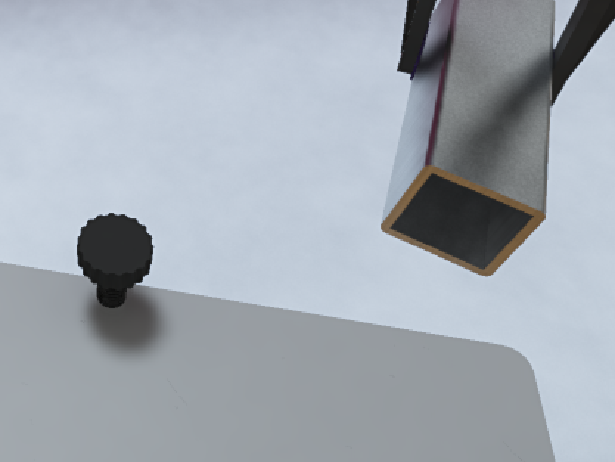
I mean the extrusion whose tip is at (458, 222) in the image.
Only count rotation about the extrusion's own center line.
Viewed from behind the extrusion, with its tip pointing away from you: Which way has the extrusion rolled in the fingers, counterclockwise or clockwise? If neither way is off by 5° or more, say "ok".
counterclockwise

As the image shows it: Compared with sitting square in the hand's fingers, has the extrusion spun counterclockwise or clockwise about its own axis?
clockwise
